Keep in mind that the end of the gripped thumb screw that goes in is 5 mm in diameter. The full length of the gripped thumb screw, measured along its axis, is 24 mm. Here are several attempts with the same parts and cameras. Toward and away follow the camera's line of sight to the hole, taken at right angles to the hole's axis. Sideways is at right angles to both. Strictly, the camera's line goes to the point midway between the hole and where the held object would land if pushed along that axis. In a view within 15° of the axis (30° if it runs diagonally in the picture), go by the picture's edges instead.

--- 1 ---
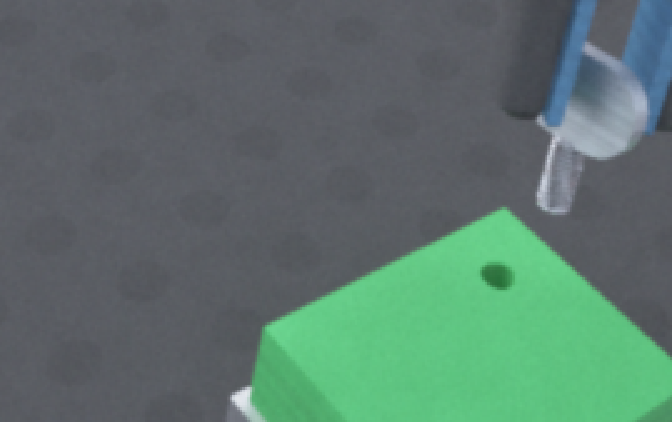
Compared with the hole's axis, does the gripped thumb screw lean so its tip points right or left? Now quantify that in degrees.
Right, 4.3°
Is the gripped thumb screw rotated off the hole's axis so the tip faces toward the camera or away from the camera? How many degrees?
Toward, 10.0°
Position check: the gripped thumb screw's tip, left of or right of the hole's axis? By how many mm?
Right, 3.7 mm
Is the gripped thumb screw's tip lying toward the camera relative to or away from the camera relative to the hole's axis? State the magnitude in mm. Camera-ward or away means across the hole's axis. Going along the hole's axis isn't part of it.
Toward, 8.5 mm

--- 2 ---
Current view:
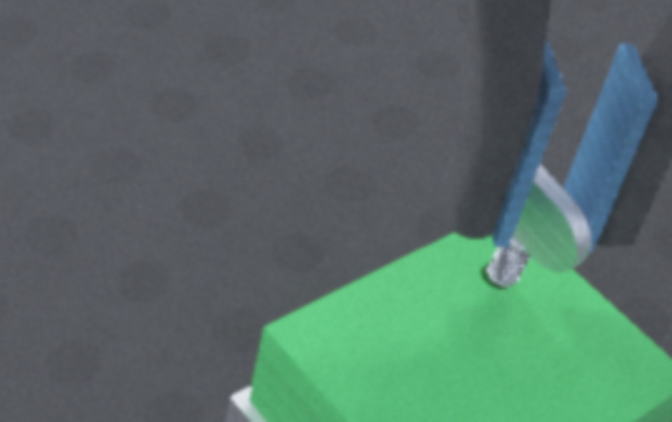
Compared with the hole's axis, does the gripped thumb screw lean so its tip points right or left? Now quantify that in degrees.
Left, 4.4°
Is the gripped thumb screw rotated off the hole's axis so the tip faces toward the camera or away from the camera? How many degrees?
Away, 11.1°
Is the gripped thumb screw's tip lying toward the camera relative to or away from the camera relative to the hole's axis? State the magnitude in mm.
Toward, 3.1 mm

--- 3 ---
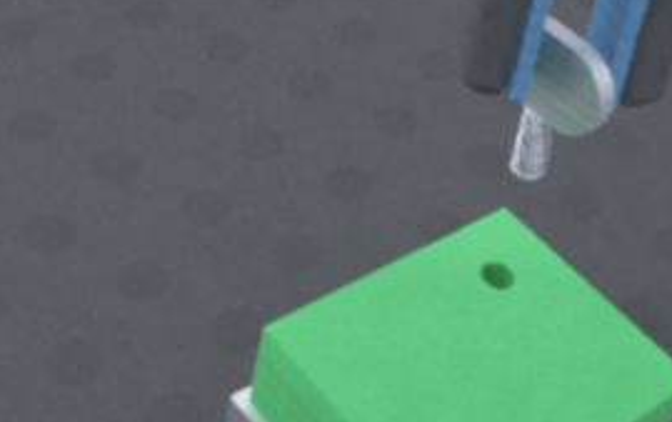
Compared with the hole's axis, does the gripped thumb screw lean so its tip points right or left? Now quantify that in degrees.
Right, 3.7°
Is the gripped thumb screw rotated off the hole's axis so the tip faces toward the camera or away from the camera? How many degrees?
Away, 1.4°
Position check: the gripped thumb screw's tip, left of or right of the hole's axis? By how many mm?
Left, 1.4 mm
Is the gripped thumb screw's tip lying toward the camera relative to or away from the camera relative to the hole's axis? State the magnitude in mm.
Toward, 5.8 mm

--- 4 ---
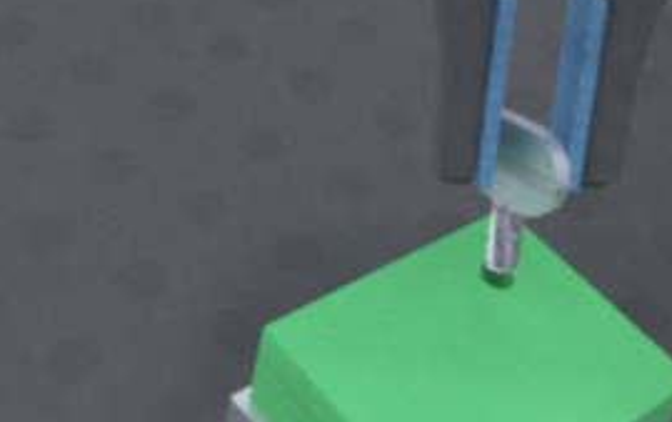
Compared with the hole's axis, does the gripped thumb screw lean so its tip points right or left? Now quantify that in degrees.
Right, 11.0°
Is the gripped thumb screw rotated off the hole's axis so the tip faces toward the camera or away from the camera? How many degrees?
Toward, 13.8°
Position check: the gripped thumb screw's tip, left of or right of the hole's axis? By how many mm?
Left, 0.1 mm
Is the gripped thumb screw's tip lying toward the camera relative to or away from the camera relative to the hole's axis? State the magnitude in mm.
Toward, 4.3 mm
